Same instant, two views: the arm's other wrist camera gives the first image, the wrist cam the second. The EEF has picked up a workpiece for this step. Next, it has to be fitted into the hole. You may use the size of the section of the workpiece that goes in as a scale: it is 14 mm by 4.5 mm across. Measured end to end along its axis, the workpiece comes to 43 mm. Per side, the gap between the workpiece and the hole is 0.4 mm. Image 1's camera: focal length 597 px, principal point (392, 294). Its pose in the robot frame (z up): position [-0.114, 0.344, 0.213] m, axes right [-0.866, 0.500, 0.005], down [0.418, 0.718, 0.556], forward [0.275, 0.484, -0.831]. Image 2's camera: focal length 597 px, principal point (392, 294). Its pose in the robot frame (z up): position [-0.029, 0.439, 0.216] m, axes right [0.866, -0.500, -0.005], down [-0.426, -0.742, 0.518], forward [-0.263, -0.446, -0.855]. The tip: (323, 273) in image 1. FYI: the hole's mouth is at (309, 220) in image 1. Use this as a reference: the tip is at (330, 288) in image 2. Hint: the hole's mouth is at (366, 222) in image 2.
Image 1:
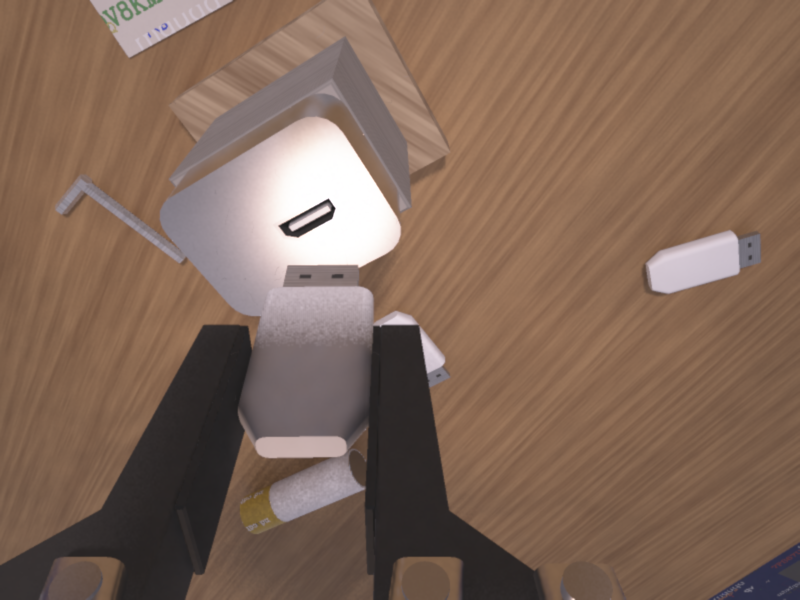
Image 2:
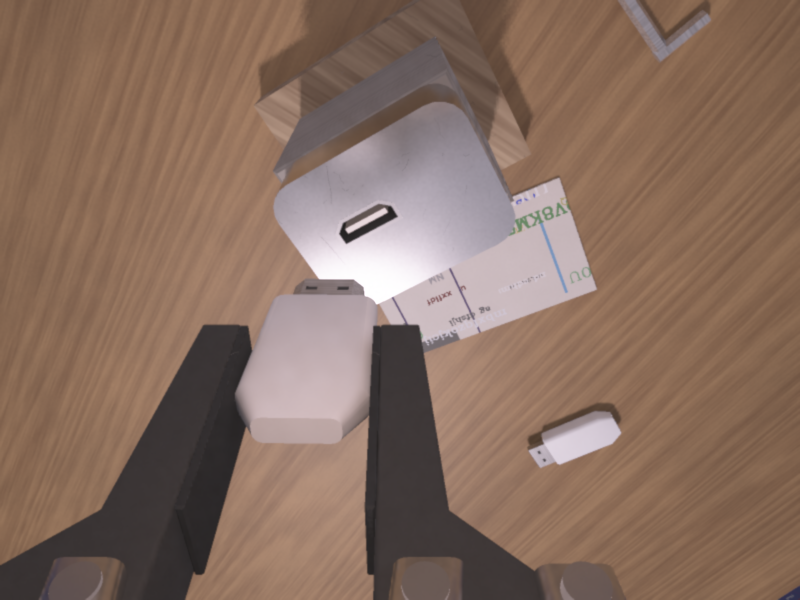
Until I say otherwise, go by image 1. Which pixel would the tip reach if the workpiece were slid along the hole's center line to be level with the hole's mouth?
(334, 212)

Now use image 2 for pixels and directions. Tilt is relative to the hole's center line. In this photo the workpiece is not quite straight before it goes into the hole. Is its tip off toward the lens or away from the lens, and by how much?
Away from the lens, 3°

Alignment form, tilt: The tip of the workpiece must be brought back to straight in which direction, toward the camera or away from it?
The tip must be brought back 3° toward the camera.

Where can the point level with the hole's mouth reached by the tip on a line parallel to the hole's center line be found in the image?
(341, 230)

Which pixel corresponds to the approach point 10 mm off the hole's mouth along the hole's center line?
(364, 240)

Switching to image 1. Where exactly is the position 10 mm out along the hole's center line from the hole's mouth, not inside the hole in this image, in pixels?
(304, 240)

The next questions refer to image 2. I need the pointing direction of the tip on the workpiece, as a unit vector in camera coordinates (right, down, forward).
[0.02, -0.47, 0.88]

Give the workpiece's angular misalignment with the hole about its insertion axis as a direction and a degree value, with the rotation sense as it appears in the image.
clockwise 30 deg

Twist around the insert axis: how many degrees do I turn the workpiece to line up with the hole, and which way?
30°, counterclockwise

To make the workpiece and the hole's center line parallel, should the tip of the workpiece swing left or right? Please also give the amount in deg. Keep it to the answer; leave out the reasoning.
left, 1°

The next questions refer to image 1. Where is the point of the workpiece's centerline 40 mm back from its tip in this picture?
(303, 430)

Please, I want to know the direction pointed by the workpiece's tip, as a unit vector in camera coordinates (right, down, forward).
[-0.02, -0.60, 0.80]

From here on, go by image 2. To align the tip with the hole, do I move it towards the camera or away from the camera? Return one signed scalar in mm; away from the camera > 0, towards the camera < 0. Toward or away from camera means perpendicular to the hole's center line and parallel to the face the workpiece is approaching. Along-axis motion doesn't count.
-3.1

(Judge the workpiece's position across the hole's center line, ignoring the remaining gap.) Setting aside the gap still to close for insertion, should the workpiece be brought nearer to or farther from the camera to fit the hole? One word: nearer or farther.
nearer

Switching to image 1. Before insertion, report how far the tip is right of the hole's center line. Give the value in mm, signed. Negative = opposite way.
5.4

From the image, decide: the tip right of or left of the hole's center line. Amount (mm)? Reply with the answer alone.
right, 5.4 mm
